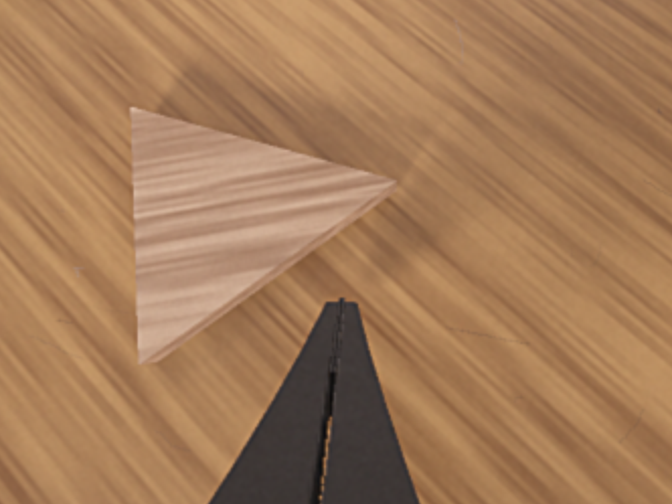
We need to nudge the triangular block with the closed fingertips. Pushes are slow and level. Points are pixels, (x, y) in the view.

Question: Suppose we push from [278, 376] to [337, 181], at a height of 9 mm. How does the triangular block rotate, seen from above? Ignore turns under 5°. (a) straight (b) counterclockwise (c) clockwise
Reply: b
